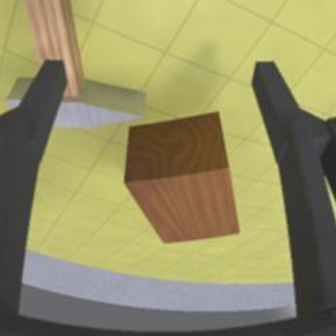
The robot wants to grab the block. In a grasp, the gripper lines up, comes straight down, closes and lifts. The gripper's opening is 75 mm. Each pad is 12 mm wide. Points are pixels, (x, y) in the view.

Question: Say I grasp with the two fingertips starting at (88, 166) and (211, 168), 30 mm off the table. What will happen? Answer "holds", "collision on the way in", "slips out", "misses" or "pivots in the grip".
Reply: collision on the way in
